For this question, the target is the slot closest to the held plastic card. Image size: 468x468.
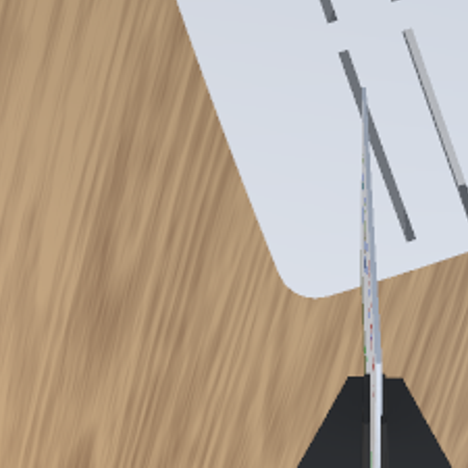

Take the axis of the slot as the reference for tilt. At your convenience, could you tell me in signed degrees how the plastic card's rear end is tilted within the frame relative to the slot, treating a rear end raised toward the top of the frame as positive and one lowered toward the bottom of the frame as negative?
-16°
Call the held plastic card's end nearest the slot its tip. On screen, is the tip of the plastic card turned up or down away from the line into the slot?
up
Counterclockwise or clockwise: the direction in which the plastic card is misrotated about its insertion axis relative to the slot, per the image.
clockwise
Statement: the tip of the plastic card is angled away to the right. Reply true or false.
false
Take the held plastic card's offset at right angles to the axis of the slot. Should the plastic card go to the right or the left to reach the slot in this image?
The right
